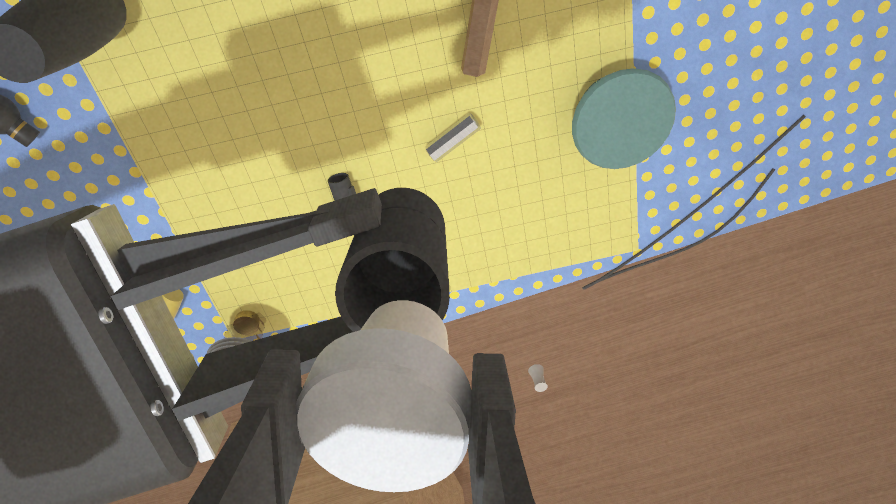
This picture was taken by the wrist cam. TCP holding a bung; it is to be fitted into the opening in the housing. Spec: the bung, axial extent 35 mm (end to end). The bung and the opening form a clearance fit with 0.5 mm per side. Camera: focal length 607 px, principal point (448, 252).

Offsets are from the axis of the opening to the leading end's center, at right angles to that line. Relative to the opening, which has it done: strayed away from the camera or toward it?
away
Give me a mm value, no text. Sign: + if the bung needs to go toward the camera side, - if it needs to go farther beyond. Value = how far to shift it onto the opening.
2.7
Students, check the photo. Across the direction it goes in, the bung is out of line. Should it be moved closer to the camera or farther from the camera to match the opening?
Closer
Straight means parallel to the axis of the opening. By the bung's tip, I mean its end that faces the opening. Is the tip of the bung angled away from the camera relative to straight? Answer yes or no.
no
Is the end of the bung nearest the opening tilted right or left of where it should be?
right
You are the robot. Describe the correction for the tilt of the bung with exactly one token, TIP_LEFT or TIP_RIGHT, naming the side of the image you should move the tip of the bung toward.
TIP_LEFT
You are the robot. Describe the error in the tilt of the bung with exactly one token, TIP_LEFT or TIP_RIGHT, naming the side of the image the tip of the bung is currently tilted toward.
TIP_RIGHT
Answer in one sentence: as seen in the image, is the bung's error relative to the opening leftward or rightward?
Its error is rightward.
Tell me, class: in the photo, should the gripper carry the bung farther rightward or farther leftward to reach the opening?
It should carry it farther leftward.
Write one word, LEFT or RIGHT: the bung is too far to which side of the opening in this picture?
RIGHT
